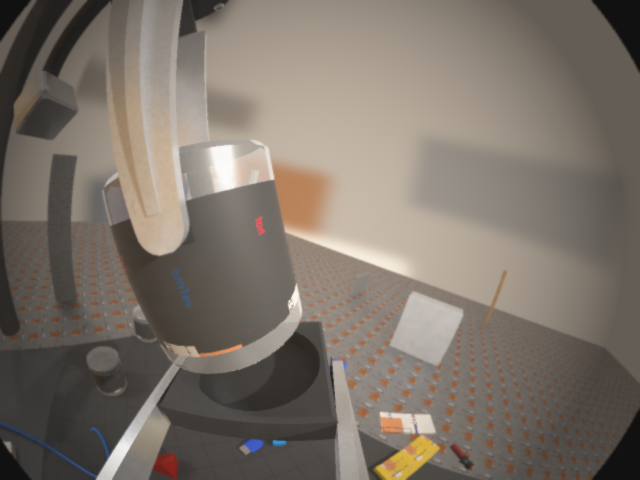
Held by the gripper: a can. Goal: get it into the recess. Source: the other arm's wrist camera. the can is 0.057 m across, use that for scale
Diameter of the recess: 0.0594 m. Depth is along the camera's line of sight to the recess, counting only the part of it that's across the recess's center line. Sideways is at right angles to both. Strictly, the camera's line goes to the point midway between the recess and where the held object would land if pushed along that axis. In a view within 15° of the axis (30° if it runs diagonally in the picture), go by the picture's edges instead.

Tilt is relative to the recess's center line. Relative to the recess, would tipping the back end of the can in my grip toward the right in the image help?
Yes
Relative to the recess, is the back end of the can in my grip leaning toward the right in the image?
No
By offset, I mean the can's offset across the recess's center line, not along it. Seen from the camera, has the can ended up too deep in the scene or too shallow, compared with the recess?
Too shallow
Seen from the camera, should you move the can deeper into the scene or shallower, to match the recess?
Deeper
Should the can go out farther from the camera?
Yes
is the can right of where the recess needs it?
no
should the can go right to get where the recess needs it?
yes
